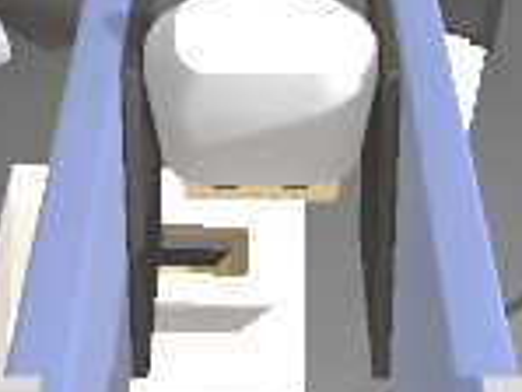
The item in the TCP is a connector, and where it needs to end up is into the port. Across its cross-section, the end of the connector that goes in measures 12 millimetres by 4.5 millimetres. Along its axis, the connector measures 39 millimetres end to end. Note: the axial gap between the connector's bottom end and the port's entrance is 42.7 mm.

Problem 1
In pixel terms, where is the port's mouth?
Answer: (187, 249)
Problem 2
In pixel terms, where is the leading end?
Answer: (260, 173)
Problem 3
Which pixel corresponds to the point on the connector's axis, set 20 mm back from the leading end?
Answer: (260, 112)
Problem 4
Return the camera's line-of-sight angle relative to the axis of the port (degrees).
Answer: 12
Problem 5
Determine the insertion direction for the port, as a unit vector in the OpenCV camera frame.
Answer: [-0.17, 0.17, 0.97]
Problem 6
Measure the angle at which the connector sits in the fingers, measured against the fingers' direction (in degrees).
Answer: 39
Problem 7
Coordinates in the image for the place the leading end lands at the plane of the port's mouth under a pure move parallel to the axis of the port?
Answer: (187, 258)
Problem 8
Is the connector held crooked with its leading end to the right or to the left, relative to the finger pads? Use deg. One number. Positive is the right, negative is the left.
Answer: 0
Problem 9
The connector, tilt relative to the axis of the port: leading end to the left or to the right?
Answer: Right
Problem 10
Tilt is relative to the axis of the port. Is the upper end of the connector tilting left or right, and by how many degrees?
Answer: Left, 10 degrees
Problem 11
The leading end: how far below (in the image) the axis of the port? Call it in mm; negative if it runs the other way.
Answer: 0.9
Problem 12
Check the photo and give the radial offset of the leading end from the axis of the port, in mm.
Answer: 0.9
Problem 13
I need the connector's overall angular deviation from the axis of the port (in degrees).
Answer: 10
